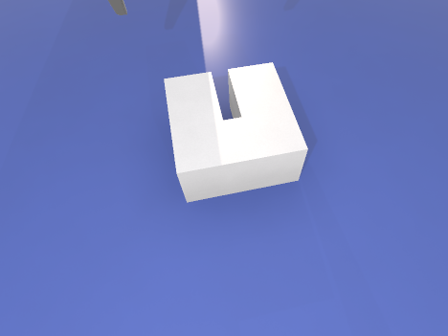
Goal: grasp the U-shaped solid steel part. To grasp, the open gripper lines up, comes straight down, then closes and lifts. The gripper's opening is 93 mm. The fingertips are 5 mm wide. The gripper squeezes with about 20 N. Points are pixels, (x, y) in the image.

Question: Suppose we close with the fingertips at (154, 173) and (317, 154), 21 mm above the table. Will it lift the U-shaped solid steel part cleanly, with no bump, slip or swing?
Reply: No
